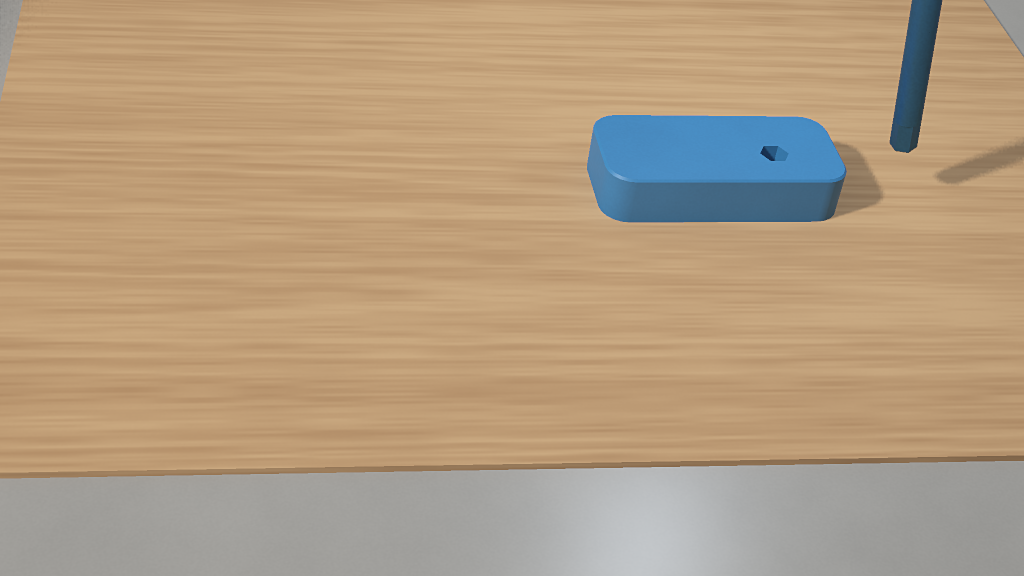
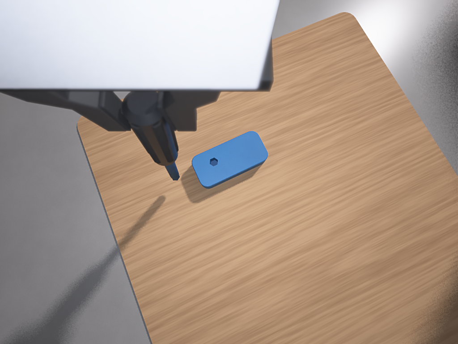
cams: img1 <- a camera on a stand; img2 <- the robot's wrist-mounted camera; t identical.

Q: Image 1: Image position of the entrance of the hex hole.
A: (774, 153)
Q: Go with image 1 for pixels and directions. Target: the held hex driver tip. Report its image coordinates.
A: (902, 146)
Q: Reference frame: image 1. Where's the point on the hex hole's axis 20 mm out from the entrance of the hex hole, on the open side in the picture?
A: (788, 97)
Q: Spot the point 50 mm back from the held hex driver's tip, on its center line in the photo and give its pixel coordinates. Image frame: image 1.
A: (926, 2)
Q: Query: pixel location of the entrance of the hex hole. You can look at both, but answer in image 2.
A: (213, 161)
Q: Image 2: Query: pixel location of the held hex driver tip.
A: (175, 176)
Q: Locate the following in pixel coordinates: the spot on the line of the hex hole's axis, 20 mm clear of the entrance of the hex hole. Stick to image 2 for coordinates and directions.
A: (212, 156)
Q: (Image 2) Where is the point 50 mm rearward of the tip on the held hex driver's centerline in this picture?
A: (169, 162)
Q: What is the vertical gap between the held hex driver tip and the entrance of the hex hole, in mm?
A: 3.8 mm
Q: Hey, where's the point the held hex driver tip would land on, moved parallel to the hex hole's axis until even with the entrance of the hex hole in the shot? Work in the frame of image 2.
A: (176, 177)
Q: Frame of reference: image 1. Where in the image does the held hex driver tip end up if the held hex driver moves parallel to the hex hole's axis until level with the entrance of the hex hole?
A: (899, 156)
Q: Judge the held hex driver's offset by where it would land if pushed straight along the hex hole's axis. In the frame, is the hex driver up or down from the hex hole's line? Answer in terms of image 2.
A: It's down from the line in the frame.
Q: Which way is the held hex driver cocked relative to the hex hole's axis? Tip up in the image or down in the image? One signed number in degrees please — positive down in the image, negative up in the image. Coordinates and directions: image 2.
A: 3
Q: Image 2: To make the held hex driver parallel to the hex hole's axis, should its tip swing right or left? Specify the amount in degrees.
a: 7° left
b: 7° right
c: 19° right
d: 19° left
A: b
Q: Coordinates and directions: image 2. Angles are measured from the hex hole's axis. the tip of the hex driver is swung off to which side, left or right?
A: left
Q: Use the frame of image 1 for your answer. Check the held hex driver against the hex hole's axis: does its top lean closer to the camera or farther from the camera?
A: closer
